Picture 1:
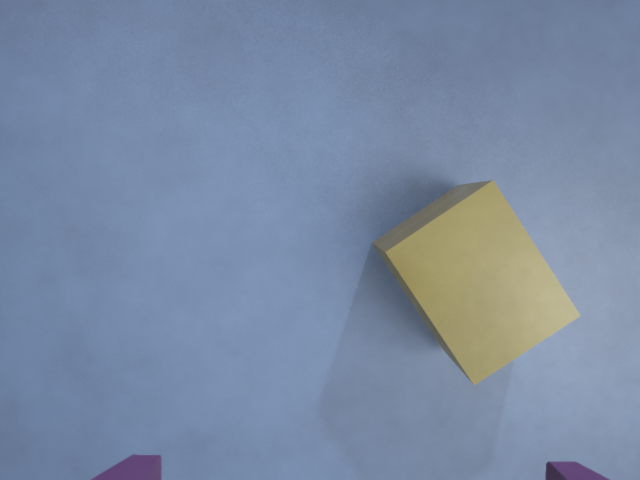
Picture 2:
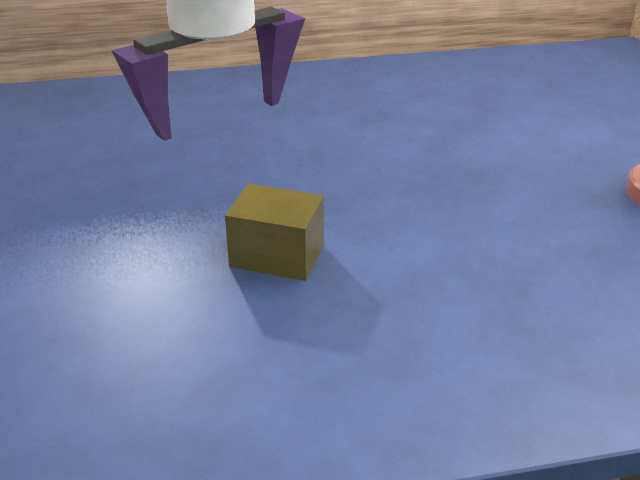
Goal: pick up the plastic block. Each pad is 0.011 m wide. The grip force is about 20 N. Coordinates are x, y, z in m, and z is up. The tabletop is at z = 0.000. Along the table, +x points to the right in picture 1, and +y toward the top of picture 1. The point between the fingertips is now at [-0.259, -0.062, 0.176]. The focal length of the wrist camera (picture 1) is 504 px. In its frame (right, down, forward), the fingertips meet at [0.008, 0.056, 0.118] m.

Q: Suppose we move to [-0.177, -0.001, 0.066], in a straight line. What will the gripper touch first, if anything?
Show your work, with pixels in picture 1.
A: Path of the gripper's tip: [354, 479] to [522, 212]
Height above the table: 0.176 m to 0.066 m
Nothing is in the way.
Answer: Nothing

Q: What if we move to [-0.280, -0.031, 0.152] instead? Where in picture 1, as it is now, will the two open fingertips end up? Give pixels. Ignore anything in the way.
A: [111, 320] and [436, 326]

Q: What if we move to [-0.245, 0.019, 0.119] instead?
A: [251, 151] and [518, 157]
